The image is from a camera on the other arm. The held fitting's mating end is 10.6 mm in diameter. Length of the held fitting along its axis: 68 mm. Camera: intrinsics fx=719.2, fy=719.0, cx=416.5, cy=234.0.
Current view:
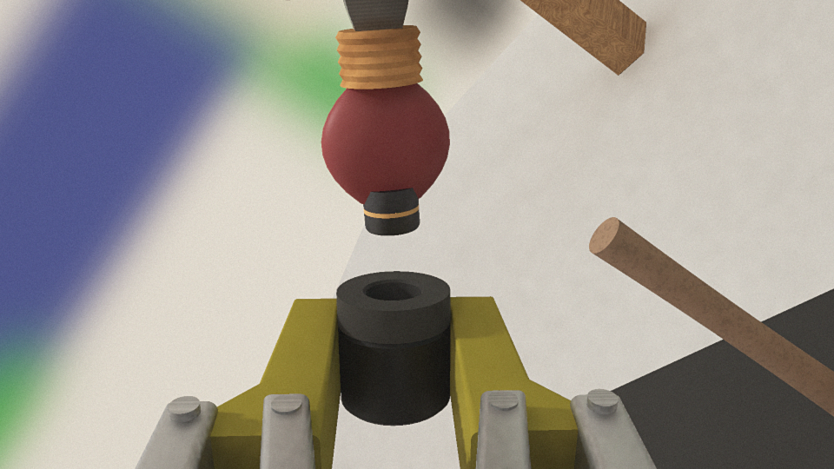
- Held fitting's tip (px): (392, 226)
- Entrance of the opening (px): (393, 289)
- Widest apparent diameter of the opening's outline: 56 px
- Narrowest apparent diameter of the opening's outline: 19 px
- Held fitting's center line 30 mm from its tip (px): (380, 69)

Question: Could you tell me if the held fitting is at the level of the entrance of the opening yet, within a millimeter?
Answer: No
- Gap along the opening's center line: 12.3 mm
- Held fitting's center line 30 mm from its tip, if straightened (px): (389, 67)
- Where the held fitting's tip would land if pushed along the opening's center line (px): (394, 286)

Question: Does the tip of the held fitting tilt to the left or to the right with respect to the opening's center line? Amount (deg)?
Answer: Right, 3 deg

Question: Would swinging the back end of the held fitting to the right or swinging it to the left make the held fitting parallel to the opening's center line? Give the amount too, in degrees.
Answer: Right, 3 deg

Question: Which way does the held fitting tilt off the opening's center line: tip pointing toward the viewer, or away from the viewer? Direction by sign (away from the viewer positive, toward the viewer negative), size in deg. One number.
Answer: +4

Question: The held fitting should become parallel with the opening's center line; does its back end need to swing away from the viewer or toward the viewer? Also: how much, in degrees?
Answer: Away, 4 deg

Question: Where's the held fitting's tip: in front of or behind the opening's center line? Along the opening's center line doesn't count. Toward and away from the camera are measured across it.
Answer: Behind

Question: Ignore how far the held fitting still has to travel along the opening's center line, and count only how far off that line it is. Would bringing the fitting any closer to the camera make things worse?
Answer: No
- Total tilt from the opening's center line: 5 deg
